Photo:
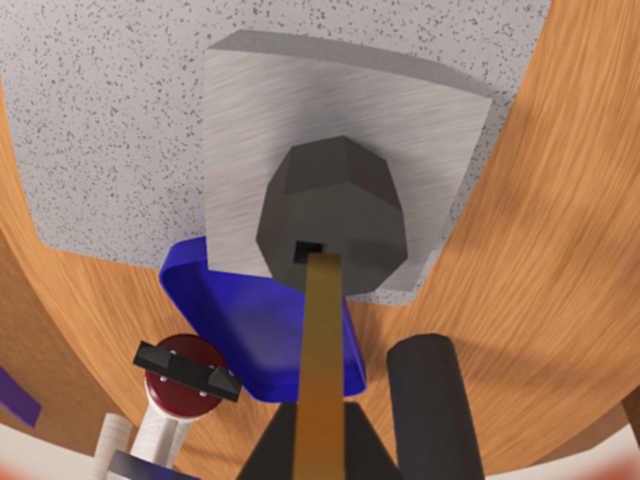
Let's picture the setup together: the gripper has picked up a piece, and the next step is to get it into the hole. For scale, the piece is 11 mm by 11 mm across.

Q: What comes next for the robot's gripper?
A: Roll the piece 9° clockwise, as seen from its tail end. Move the piece 5 mm to the left and 7 mm further from the camera. Then push it straight in.
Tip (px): [324, 265]
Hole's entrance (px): [309, 253]
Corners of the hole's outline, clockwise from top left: [296, 240], [327, 244], [322, 266], [292, 263]
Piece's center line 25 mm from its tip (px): [323, 322]
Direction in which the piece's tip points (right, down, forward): [0.03, -0.64, 0.77]
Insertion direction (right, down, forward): [0.00, -0.64, 0.77]
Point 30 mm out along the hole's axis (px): [307, 314]
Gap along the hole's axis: 13 mm
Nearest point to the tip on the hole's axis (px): [309, 278]
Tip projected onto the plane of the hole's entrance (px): [324, 240]
